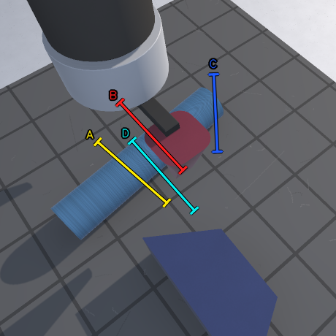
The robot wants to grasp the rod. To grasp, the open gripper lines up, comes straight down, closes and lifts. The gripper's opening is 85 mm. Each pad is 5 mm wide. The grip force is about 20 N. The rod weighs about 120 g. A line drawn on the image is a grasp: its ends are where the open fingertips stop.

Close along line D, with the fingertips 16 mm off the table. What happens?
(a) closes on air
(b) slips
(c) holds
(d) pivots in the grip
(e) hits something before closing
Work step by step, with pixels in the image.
Open fingertips: [132, 140] and [194, 210]
Way in: clear.
The fingers overlap it by 16 mm from their tips.
Width at the pads: 32 mm
Once gripped, the pads press on it about 5° from head-on.
Weight: about 120 g
Center of mass: [144, 157], 2 mm horizontally from the middle of where it's gripped
The pads can hold that.
Answer: c
